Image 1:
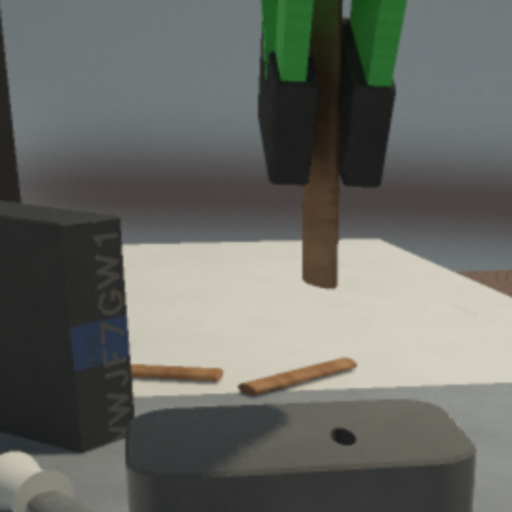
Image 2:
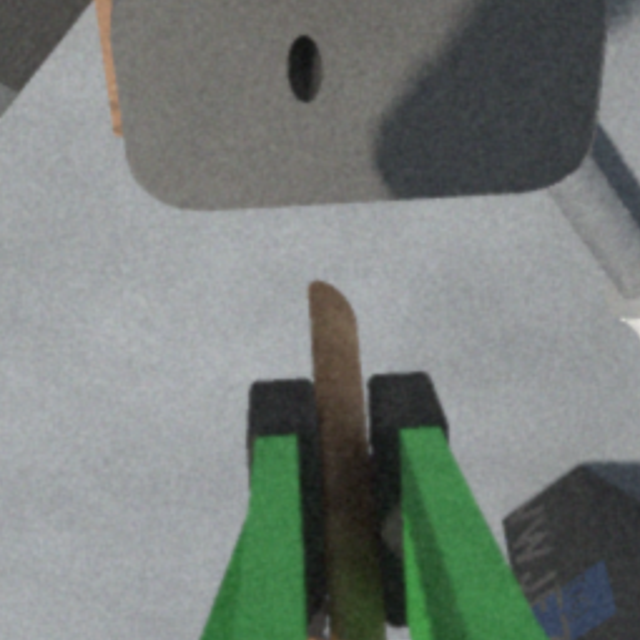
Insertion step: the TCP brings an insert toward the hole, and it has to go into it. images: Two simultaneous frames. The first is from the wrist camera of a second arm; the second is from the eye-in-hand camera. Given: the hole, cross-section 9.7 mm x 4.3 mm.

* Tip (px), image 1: (319, 285)
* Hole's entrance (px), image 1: (343, 436)
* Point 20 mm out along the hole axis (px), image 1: (343, 322)
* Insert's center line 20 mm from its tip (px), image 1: (320, 168)
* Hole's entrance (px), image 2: (304, 69)
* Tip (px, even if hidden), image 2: (332, 305)
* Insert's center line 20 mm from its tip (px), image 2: (342, 429)
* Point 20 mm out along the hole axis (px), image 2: (314, 172)
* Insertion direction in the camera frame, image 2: [-0.10, -0.68, 0.73]
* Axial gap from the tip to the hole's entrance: 23.0 mm
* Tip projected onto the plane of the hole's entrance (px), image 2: (320, 182)
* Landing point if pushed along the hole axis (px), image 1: (319, 407)
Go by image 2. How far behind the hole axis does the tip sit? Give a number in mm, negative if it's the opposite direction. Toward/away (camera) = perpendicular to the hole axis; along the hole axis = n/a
17.1
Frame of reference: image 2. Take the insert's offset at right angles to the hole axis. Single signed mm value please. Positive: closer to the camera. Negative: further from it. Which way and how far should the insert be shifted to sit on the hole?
17.1
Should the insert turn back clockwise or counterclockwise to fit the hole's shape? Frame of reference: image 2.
clockwise
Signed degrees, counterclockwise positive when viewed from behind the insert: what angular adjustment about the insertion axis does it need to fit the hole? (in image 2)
-27
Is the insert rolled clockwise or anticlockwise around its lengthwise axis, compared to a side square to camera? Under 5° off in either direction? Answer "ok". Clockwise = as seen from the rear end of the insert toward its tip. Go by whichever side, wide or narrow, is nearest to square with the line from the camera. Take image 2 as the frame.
Anticlockwise
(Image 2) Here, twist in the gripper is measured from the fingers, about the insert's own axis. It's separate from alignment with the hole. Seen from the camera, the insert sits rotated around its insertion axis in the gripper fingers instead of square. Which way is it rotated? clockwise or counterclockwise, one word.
counterclockwise
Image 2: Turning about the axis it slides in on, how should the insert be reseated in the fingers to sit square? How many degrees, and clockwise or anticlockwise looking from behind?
27 degrees clockwise
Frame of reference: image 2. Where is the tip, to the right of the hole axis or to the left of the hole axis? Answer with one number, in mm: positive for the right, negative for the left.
0.5
